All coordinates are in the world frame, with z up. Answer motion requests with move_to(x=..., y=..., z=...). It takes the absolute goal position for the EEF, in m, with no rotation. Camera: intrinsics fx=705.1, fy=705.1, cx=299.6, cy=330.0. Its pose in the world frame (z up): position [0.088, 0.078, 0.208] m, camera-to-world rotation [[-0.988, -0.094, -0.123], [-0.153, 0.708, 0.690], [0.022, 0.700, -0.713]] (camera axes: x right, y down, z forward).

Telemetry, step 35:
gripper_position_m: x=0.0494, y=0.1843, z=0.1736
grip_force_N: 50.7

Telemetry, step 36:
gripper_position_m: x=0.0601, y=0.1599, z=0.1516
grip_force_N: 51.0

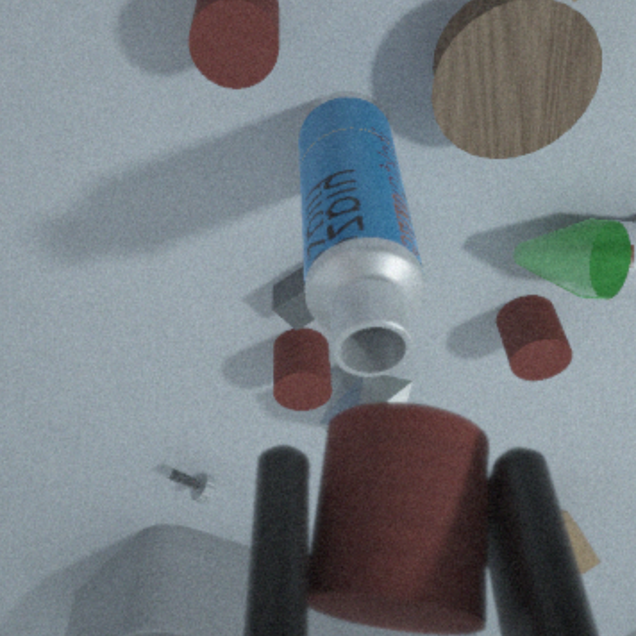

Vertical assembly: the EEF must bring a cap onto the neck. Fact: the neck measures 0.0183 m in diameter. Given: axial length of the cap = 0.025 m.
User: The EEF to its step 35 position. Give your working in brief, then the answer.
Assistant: Now at x=0.0601, y=0.1599, z=0.1516
Move by x=-0.0107, y=0.0244, z=0.0220
x: 0.0601 - 0.0107 = 0.0494
y: 0.1599 + 0.0244 = 0.1843
z: 0.1516 + 0.0220 = 0.1736
Answer: move_to(x=0.0494, y=0.1843, z=0.1736)

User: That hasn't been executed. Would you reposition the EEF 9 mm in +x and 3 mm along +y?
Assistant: move_to(x=0.0691, y=0.1629, z=0.1516)
